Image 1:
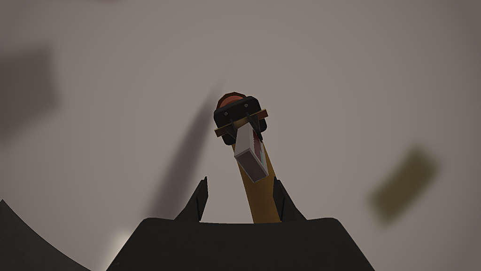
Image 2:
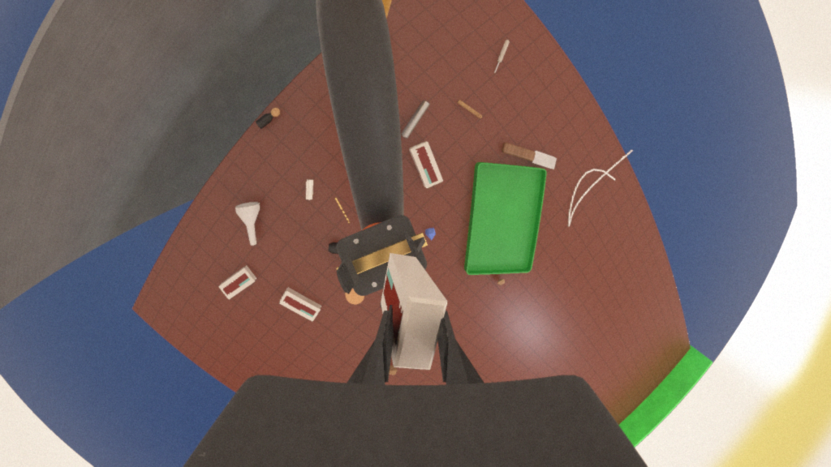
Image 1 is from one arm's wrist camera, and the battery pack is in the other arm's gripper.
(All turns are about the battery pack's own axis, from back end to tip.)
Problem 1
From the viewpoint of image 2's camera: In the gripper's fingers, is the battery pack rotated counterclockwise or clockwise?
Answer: clockwise

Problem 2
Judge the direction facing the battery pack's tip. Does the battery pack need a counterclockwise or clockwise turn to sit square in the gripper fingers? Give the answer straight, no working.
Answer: clockwise

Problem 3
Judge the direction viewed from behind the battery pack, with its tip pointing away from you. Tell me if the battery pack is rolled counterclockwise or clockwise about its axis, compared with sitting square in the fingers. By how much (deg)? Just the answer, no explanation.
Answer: 12° clockwise

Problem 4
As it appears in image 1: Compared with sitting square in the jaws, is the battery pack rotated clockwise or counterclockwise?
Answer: counterclockwise
